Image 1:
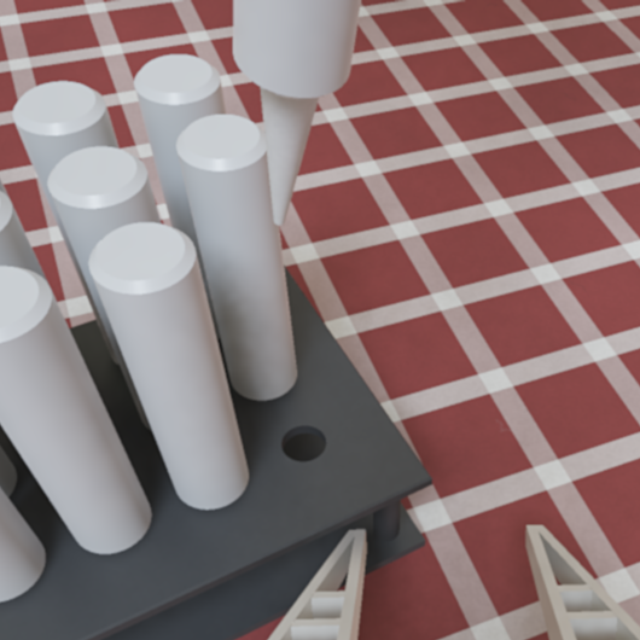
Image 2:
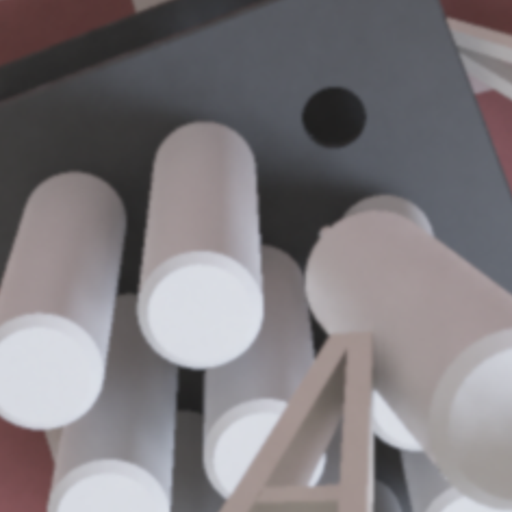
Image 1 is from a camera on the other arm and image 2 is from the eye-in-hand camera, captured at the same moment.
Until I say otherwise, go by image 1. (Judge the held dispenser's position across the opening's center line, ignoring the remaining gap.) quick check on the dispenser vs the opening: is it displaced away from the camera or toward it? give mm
away from the camera, 3.0 mm
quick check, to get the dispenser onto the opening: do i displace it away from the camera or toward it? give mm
toward the camera, 3.0 mm
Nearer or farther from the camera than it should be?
farther
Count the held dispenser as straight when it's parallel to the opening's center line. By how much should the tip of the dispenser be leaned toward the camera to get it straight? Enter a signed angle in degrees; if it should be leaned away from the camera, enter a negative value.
7.5°
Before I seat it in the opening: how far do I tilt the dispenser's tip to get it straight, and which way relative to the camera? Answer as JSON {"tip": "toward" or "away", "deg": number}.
{"tip": "toward", "deg": 7.5}
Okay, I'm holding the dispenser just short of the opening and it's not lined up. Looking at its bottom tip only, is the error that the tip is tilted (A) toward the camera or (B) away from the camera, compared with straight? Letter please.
B
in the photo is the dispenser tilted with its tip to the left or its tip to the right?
left
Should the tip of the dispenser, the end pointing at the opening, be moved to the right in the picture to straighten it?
Yes
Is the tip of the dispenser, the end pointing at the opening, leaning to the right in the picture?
No
